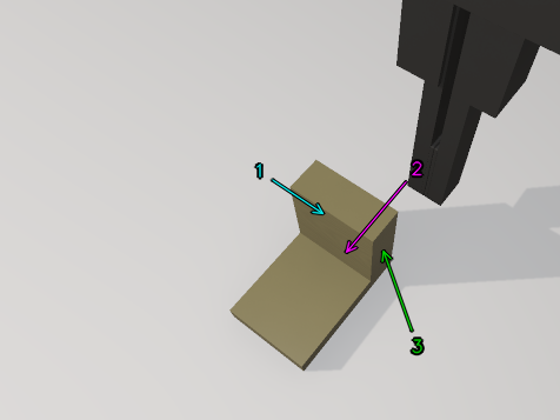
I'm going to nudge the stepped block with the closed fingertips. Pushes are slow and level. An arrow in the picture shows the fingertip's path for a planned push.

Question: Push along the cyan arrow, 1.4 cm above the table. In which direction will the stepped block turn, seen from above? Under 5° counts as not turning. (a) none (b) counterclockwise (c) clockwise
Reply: c
